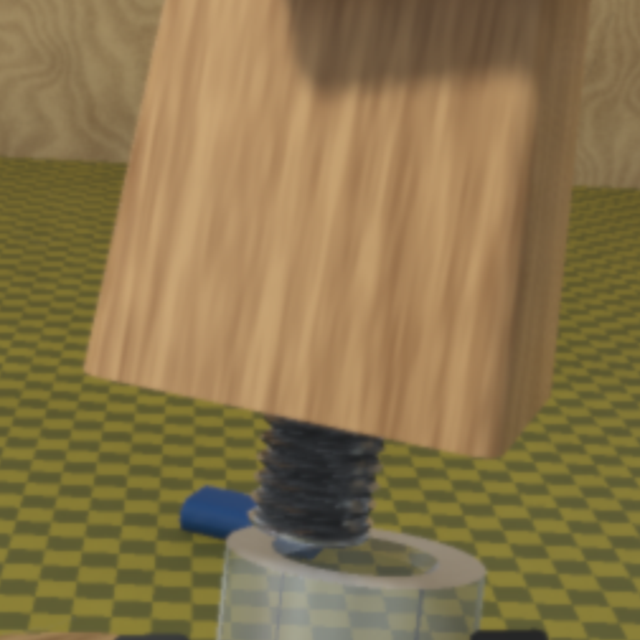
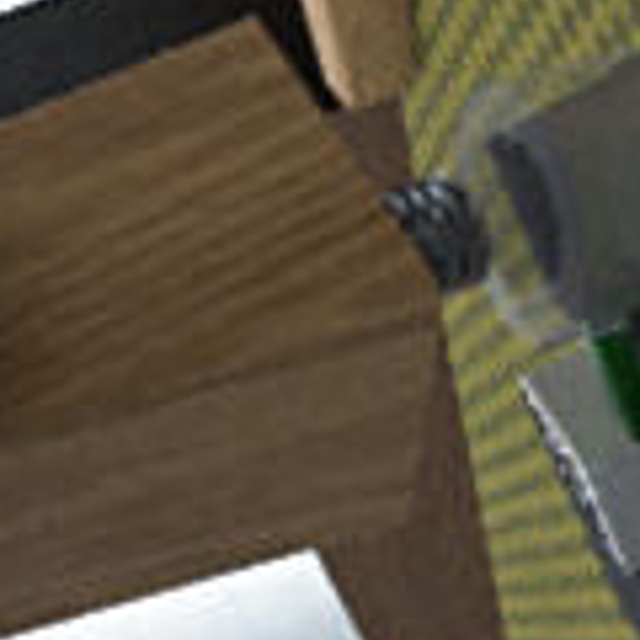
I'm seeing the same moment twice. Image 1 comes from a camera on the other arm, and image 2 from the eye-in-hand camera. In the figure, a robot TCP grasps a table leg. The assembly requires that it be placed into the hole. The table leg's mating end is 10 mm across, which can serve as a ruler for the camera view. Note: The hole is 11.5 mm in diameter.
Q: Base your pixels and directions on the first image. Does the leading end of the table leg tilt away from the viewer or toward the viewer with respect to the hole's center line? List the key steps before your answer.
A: If it were straight, the table leg would be seen about 78° from end-on
It's seen about 74° from end-on
Its rear end leans 78 - 74 = 4° toward the viewer, so its leading end points away from the viewer
Answer: away
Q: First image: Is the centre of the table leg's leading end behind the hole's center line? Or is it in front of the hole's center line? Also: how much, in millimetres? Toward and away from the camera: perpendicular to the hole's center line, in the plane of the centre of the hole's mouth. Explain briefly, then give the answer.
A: The first image: leading end at (308, 529), hole at (355, 553)
The second image: leading end at (463, 228), hole at (515, 216)
Let g be the gap along the axis, d the offset away from the first image's camera, and s the offset to the right in the first image
s ≈ -3.9 mm
In the first image it looks 1.5 mm out along the axis: 0.97 g + 0.23 d = 1.5
In the second image it looks -0.1 mm across the axis (down is positive): -0.76 d + 0.65 s = -0.1
Solving: g = 2.3 mm, d = -3.2 mm
Answer: 3.2 mm in front
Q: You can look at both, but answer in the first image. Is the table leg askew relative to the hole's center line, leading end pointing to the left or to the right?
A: left
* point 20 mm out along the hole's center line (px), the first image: (381, 308)
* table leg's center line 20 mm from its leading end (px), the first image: (347, 281)
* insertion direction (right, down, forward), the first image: [-0.10, 0.99, 0.08]
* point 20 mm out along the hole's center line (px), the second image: (273, 280)
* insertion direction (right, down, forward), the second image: [0.95, -0.25, 0.18]
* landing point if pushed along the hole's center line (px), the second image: (488, 221)
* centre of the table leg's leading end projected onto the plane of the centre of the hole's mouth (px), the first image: (305, 557)
